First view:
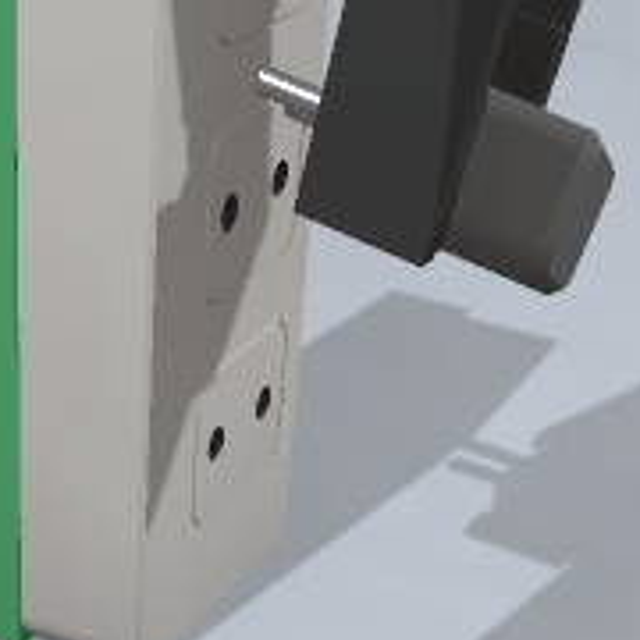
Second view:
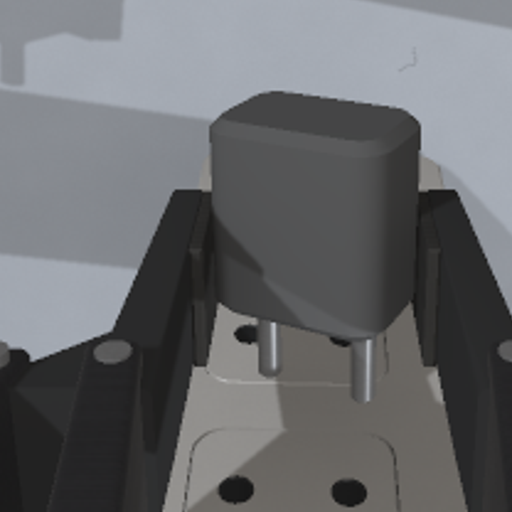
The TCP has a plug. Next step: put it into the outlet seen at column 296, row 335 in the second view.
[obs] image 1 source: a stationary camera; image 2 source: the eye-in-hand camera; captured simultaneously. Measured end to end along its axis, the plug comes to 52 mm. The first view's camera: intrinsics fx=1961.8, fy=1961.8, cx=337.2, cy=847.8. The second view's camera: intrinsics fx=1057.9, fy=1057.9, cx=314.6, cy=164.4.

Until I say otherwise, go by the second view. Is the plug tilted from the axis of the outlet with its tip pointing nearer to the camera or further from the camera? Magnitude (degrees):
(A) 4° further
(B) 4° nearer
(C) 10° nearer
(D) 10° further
C
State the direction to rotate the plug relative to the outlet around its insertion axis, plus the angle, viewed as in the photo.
counterclockwise, 26°
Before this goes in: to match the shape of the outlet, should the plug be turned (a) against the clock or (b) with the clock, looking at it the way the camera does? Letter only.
a
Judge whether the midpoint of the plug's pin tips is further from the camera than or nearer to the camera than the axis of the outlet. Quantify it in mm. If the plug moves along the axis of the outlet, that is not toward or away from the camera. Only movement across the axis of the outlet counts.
18 mm nearer
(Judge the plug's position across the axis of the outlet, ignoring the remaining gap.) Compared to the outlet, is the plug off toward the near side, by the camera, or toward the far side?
Toward the near side, 18 mm.
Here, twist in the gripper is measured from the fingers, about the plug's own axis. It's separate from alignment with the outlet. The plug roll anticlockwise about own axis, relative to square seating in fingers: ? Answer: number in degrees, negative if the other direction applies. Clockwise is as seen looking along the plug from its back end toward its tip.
-26
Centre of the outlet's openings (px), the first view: x=255, y=195
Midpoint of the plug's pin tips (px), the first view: x=274, y=90
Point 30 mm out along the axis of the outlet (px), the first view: x=426, y=237
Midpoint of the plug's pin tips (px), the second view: x=315, y=384
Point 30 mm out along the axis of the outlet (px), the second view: x=300, y=210
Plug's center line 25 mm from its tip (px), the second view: x=315, y=262
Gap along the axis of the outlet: 4 mm
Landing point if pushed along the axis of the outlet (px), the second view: x=314, y=399
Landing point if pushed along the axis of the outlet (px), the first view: x=253, y=85
